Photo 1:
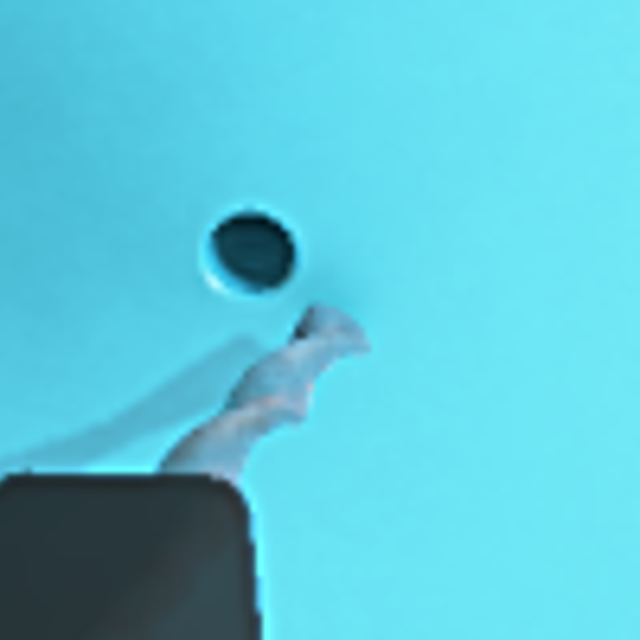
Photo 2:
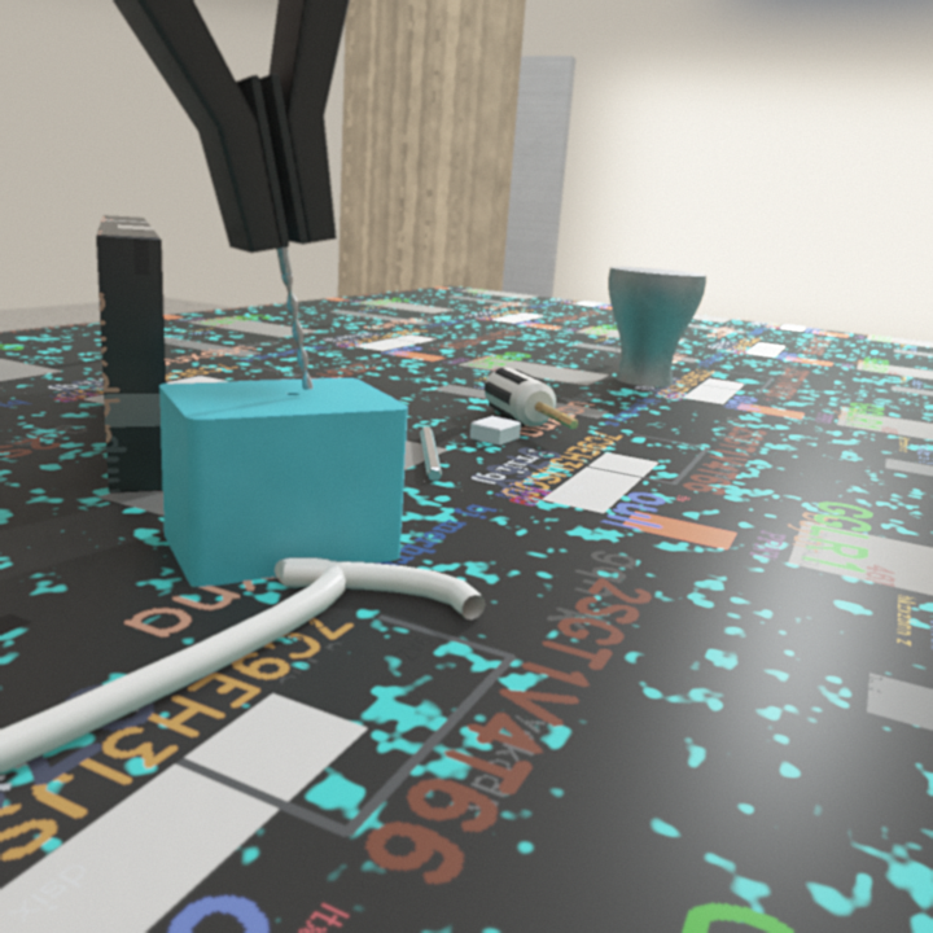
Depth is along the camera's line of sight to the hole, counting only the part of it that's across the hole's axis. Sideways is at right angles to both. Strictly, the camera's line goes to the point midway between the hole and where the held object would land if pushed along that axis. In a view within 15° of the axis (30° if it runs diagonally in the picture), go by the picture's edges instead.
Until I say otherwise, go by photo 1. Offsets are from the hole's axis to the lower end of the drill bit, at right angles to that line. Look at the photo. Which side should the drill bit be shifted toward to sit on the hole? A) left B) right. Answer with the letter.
A

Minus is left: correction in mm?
-4.3 mm

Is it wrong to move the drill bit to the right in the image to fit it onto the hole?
Yes

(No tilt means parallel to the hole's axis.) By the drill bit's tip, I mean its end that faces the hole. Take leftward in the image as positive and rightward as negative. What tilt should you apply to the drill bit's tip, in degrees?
11°

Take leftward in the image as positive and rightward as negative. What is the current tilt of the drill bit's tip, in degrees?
-11°

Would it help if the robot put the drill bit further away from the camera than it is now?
No

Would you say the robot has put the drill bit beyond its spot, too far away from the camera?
Yes

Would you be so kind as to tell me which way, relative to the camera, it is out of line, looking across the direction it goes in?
Away from the camera
